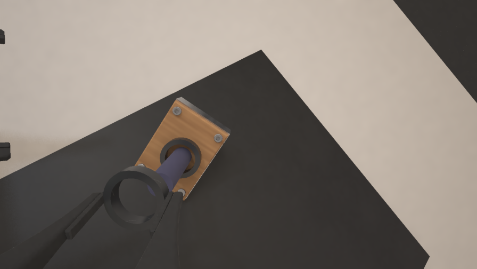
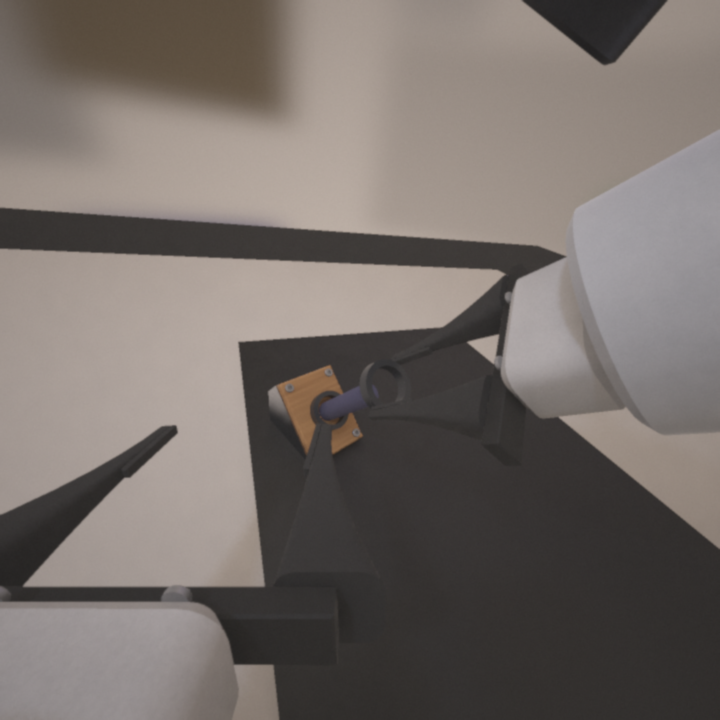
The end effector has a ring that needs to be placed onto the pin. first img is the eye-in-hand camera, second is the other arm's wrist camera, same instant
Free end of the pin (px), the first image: (160, 185)
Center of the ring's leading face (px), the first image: (140, 195)
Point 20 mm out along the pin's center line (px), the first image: (148, 200)
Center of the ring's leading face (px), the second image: (382, 387)
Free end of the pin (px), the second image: (368, 394)
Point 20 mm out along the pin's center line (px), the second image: (387, 386)
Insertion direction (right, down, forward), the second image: [-0.53, 0.32, 0.79]
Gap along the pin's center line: 20.5 mm
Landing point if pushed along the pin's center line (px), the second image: (363, 395)
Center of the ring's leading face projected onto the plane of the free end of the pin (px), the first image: (153, 179)
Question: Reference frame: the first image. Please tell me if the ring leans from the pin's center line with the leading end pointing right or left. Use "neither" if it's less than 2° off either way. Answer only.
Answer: Right
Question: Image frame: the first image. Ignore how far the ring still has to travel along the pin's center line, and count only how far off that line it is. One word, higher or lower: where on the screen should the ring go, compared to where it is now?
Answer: lower
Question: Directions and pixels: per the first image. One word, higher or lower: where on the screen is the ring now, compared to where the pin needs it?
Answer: higher
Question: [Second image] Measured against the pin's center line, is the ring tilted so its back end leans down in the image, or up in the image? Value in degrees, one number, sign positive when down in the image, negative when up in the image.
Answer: 2.7
